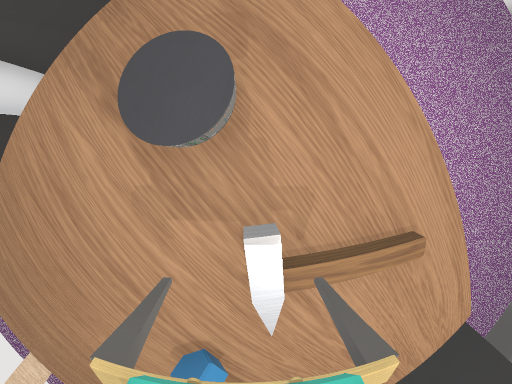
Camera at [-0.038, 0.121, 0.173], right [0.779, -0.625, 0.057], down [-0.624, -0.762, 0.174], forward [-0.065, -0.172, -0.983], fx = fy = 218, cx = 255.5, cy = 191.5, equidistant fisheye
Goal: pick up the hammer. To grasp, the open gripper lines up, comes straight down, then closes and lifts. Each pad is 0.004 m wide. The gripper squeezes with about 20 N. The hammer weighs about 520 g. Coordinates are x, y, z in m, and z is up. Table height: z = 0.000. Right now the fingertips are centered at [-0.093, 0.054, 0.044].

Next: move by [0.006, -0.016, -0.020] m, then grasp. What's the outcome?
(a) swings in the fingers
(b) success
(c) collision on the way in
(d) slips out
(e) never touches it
b
